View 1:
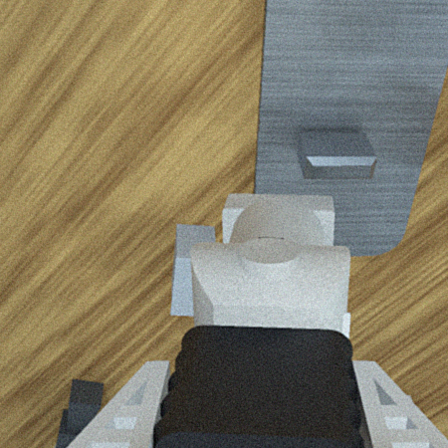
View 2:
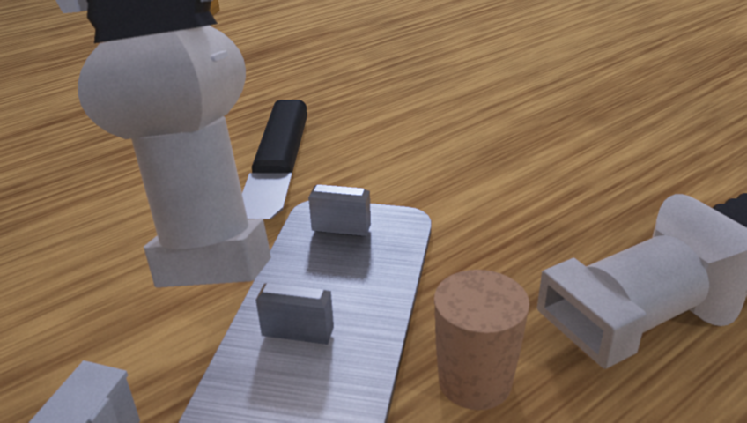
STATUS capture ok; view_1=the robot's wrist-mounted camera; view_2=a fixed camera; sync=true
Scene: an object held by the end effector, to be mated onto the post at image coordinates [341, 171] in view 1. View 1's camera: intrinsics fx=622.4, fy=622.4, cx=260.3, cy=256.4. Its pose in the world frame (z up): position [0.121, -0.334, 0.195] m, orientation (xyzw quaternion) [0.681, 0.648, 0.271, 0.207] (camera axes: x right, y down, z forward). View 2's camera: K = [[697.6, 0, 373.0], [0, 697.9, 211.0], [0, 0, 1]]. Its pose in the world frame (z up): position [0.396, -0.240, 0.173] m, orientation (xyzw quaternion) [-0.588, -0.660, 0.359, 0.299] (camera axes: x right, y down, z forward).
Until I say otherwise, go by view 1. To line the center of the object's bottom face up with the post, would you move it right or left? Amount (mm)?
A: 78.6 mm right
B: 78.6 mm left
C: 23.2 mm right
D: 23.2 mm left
C
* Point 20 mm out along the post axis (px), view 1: (354, 206)

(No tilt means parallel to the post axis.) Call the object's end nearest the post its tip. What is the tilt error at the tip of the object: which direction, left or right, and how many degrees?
Right, 5°
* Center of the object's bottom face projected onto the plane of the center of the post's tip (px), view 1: (274, 198)
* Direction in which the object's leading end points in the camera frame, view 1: [0.07, -0.43, 0.90]

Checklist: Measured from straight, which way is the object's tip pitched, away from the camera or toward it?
The tip is pitched 16° away from the camera.

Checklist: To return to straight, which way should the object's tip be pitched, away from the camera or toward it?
The tip should be pitched 16° toward the camera.
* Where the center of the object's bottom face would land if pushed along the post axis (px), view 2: (220, 303)

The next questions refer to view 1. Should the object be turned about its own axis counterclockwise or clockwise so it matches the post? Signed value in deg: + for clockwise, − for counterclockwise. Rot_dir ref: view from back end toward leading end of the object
3

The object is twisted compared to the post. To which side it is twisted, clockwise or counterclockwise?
Counterclockwise
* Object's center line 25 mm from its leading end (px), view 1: (276, 254)
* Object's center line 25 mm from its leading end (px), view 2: (195, 196)
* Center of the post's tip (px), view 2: (293, 290)
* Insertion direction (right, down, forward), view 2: [0.03, 0.83, 0.56]
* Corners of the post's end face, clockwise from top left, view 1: (313, 165), (371, 165), (369, 177), (311, 177)
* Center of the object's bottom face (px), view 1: (279, 220)

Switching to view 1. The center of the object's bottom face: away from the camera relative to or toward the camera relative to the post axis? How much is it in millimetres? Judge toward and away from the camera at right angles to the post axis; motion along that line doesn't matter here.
2.4 mm away
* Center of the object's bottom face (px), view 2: (214, 272)
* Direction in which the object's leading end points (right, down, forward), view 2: [0.15, 0.94, 0.32]
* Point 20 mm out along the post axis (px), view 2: (287, 241)
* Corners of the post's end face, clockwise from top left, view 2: (267, 283), (323, 289), (319, 298), (262, 291)
